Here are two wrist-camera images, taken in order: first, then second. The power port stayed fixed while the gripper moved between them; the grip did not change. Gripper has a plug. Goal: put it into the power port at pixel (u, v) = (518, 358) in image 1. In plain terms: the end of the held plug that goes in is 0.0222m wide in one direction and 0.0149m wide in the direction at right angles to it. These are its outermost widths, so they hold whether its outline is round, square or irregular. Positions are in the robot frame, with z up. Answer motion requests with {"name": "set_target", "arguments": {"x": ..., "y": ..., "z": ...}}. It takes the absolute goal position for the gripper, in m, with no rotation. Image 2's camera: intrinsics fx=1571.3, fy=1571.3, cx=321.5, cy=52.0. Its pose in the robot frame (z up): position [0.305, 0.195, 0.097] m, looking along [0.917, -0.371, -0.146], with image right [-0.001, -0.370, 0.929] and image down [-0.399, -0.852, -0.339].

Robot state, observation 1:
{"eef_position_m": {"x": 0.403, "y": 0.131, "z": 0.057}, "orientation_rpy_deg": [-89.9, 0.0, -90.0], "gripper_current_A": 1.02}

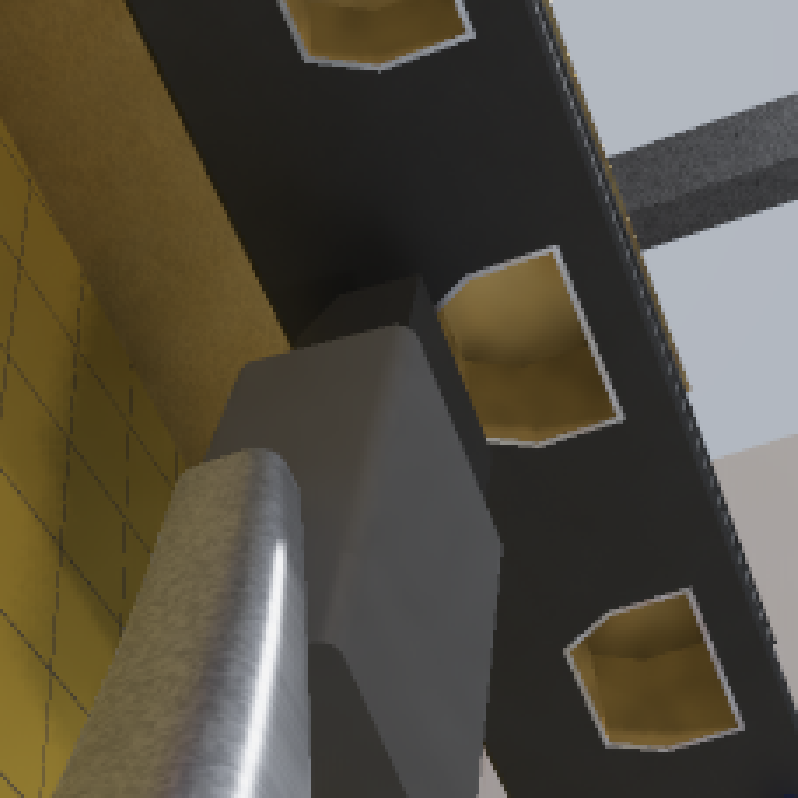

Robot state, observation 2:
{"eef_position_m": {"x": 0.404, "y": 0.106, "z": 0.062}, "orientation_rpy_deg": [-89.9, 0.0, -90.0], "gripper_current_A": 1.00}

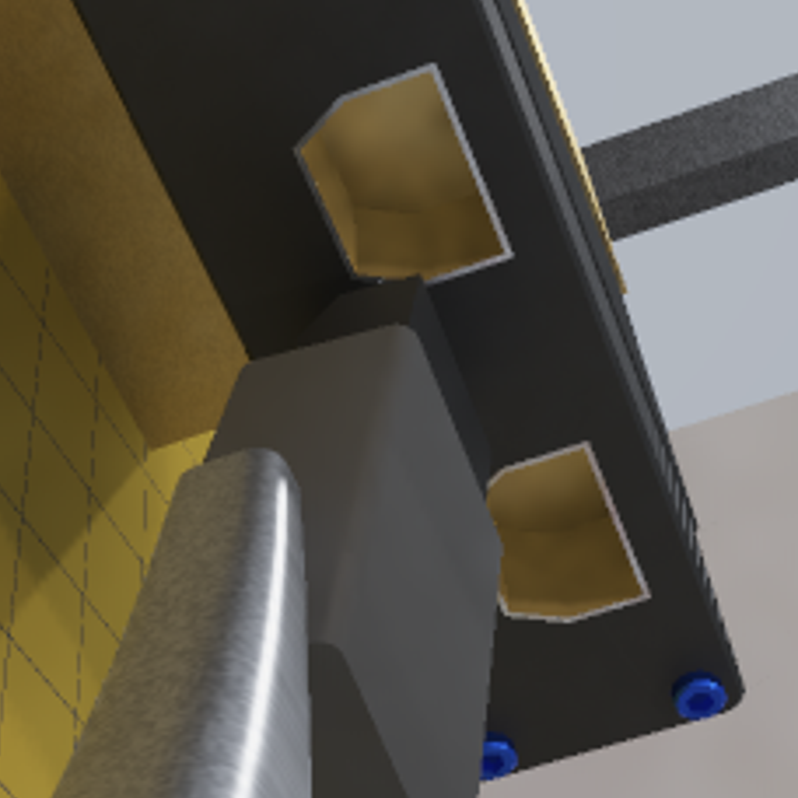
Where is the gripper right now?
{"x": 0.404, "y": 0.106, "z": 0.062}
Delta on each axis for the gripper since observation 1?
{"x": 0.001, "y": -0.025, "z": 0.005}
